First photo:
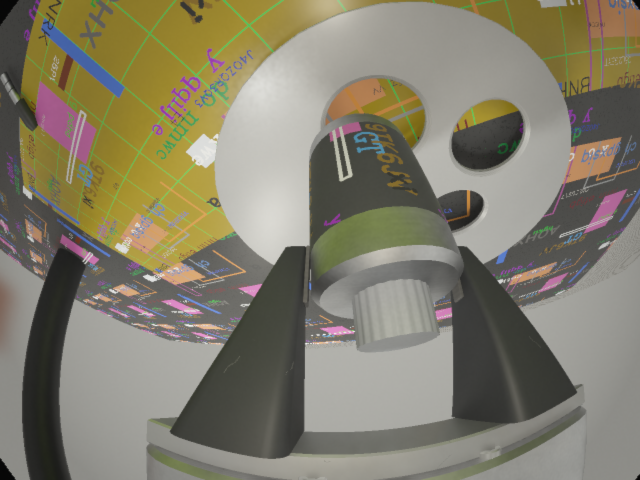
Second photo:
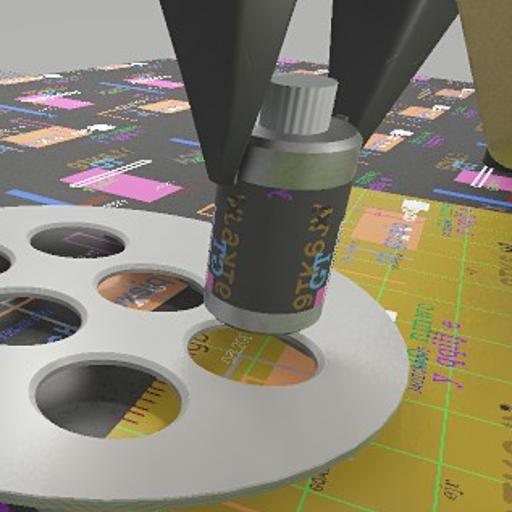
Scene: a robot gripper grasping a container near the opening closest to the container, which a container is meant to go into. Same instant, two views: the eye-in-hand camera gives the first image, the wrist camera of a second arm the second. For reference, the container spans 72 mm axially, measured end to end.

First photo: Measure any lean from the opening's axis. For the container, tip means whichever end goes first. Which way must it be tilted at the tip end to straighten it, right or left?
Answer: right

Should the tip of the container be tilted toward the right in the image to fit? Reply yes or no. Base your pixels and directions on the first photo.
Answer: yes

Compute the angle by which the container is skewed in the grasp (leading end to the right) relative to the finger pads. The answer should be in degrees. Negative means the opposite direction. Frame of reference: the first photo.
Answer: -4

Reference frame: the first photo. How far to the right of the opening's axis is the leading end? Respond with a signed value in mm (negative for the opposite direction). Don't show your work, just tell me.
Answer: -10

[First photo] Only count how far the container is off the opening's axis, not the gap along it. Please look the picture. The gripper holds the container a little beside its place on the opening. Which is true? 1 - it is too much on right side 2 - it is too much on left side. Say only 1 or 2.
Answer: 2

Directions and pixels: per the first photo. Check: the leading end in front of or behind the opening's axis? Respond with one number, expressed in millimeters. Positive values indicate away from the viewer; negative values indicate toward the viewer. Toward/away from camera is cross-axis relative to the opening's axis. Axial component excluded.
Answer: 5

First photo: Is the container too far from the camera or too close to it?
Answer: Too far from the camera, by 5 mm.
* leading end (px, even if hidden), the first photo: (358, 155)
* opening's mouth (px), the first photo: (377, 127)
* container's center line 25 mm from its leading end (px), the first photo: (369, 197)
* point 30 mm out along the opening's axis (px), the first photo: (390, 173)
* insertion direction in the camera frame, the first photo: [0.01, -0.83, 0.55]
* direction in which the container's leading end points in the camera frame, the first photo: [-0.05, -0.81, 0.58]
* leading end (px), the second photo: (260, 308)
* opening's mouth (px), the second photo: (252, 348)
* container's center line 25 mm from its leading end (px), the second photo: (273, 239)
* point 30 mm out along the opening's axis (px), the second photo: (269, 263)
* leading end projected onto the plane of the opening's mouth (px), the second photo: (255, 333)
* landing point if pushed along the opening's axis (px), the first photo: (356, 142)
